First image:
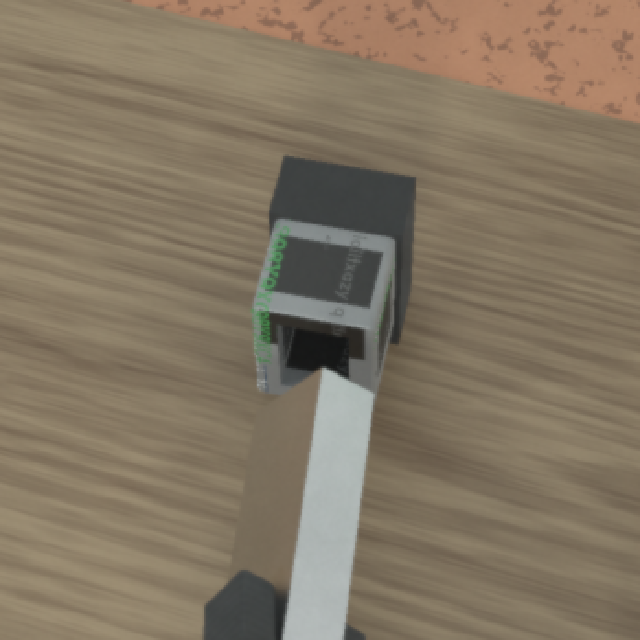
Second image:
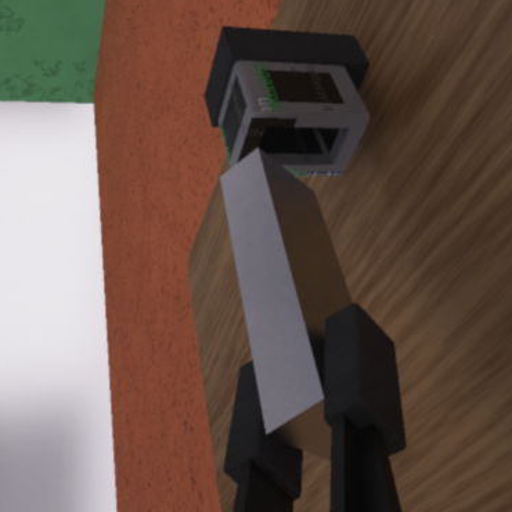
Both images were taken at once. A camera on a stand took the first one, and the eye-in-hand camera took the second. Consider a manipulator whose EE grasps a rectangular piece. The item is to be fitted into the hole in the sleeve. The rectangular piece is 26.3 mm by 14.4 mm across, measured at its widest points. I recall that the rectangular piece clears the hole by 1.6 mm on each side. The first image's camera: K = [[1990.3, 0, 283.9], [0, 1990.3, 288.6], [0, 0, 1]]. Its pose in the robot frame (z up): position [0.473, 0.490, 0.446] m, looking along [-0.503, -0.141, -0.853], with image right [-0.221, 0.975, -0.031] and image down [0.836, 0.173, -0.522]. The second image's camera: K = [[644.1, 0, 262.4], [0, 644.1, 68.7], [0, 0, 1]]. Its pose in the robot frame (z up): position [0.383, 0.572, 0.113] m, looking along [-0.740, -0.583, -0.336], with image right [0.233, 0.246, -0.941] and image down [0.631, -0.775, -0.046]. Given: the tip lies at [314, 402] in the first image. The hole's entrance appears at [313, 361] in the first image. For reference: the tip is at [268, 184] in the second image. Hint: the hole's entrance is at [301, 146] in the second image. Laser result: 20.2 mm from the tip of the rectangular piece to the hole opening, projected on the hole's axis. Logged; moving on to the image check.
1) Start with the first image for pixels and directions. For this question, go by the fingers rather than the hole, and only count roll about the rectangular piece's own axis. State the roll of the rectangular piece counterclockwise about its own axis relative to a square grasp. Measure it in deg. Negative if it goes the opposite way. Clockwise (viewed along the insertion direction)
0

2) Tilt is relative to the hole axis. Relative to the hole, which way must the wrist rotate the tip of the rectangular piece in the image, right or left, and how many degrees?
Right, 5 degrees

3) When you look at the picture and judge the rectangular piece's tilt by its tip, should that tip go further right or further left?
The tip should go further right.

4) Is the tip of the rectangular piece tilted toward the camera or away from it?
away

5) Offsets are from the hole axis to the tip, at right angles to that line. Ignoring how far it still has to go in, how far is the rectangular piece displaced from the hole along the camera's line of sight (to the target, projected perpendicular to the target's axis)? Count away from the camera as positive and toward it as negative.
-18 mm

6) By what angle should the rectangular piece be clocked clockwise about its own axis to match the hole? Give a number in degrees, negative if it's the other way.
-36

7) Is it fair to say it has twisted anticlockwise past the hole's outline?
No
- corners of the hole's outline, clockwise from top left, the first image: [276, 324], [349, 337], [349, 397], [280, 384]
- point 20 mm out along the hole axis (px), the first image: [295, 434]
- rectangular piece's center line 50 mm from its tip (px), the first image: [285, 599]
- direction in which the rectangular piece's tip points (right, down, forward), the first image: [0.13, -0.80, 0.58]
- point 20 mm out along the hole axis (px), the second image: [319, 194]
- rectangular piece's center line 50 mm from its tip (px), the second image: [309, 338]
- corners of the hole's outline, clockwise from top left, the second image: [265, 126], [350, 128], [333, 164], [252, 165]
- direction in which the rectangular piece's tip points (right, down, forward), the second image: [-0.18, -0.55, 0.82]
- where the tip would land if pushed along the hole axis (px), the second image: [253, 135]
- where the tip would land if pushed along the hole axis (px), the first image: [332, 327]

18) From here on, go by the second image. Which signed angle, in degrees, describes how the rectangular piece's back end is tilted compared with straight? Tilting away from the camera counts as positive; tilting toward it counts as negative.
-7°

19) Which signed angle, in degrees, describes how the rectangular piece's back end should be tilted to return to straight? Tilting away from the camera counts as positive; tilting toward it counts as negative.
+7°

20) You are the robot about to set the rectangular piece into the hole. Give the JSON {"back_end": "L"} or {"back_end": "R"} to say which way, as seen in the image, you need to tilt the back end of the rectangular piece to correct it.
{"back_end": "R"}

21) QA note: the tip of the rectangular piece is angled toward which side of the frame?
Right
